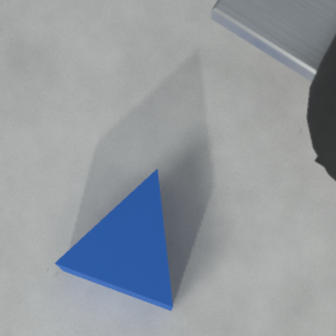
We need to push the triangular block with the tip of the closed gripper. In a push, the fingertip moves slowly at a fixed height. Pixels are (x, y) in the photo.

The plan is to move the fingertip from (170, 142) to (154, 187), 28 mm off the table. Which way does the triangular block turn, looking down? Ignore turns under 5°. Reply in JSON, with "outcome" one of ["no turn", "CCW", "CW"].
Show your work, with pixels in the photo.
In the photo, it goes mostly down.
The center of mass is at (129, 250).
The push's line passes through the center of mass.
Pushing down, through the center of mass, slides it with almost no turn.
Answer: {"outcome": "no turn"}
